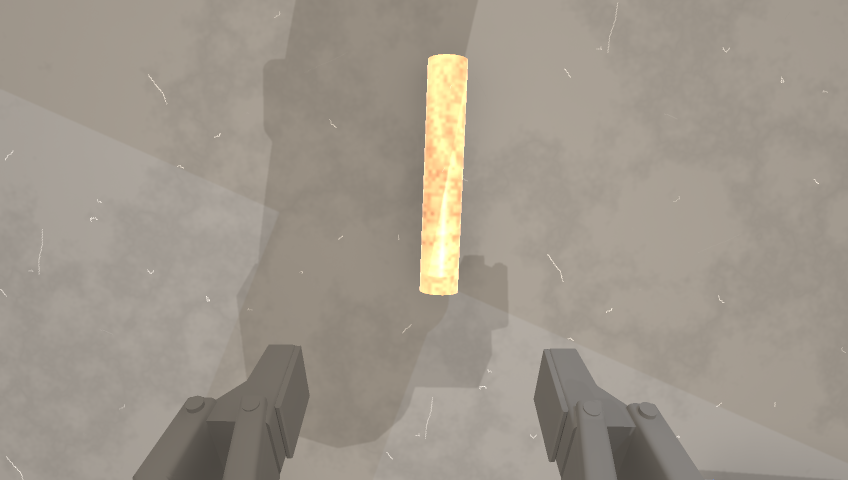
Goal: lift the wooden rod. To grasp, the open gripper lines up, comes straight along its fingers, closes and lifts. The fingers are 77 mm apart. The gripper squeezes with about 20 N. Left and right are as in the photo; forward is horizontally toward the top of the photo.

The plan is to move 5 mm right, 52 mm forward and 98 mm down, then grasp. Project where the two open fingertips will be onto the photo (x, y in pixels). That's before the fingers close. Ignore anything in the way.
(359, 205) and (503, 207)

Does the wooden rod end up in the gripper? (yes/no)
yes
